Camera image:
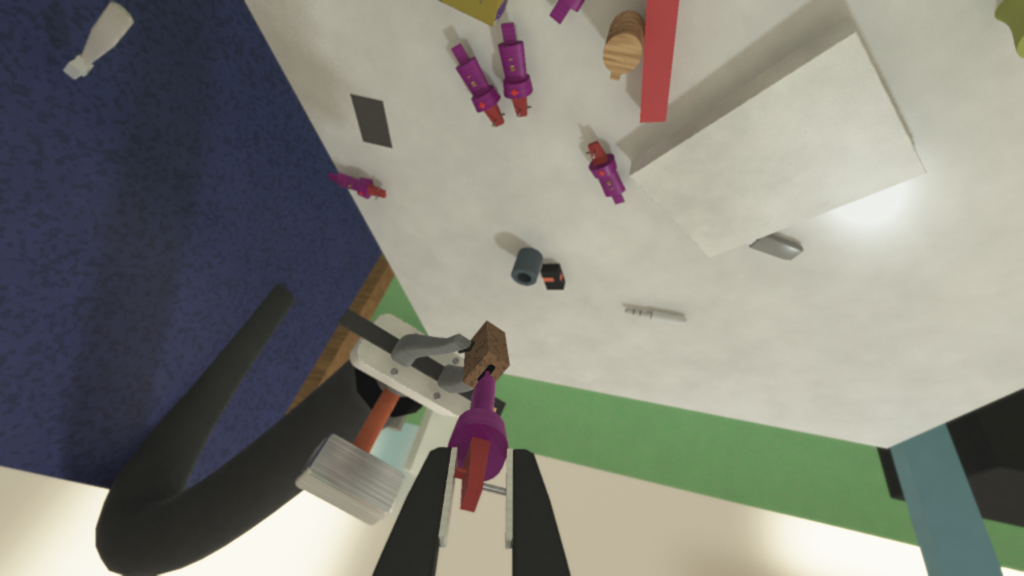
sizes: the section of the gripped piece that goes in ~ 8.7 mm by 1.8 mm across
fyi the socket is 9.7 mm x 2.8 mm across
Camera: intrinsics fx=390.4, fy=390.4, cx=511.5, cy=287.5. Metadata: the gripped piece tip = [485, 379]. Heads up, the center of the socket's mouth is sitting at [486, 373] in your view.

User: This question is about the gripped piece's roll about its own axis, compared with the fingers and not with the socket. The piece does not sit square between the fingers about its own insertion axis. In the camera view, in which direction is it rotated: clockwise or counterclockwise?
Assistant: Clockwise

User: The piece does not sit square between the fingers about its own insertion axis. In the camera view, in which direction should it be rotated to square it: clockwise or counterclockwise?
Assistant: Counterclockwise

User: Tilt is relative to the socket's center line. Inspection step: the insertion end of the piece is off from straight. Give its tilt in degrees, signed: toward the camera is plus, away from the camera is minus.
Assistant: -3°

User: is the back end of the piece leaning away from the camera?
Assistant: no

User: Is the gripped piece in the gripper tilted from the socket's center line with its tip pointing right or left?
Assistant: Right

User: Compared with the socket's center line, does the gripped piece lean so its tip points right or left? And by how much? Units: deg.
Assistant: 4° right

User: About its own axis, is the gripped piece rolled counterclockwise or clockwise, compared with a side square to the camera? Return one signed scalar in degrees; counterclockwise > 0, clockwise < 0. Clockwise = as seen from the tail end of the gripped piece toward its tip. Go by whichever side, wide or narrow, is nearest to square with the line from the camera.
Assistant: -10

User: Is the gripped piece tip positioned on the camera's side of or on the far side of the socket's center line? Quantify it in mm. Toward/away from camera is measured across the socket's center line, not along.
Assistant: 1.7 mm to the camera's side

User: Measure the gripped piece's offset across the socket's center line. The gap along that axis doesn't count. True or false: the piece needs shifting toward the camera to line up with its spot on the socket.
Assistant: False

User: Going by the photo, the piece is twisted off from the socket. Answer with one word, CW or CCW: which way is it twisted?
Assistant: CCW

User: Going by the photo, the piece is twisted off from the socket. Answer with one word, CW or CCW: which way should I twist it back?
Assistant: CW
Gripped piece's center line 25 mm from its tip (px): [480, 416]
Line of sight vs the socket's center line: 32°
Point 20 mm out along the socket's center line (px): [487, 402]
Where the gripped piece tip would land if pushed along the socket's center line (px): [484, 370]
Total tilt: 6°
